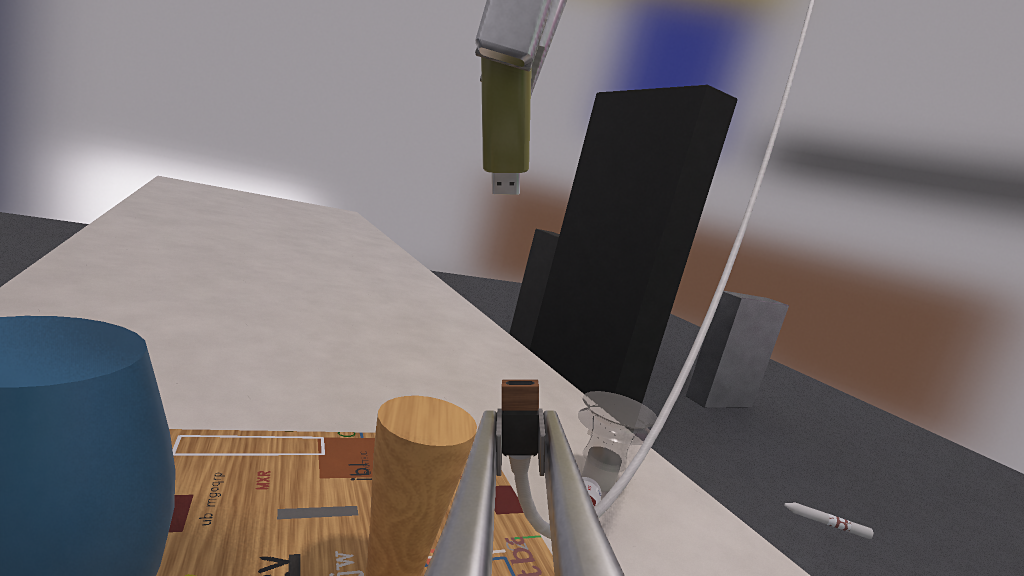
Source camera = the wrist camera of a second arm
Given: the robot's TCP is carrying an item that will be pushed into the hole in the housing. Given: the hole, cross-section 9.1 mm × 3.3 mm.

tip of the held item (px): (505, 193)
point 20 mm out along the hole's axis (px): (520, 321)
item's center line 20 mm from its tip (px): (506, 123)
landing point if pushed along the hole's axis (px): (506, 379)
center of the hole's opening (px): (520, 382)

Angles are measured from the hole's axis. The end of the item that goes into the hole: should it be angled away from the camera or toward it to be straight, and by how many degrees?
Toward the camera, 14°

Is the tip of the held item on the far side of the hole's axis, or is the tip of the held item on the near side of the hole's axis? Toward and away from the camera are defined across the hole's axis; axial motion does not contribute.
far side

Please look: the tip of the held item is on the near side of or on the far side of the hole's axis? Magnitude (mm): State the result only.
far side, 3 mm
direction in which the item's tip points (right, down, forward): [-0.01, 0.90, 0.43]
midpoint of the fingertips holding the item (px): (503, 76)

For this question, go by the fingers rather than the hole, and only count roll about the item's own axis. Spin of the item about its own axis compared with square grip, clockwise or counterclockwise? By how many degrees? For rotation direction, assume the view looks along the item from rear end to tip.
0°
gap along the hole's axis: 58 mm

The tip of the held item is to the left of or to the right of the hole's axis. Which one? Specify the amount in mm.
left, 4 mm

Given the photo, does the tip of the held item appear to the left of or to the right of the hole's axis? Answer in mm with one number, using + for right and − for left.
-4
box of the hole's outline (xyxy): [505, 381, 534, 384]
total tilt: 14°
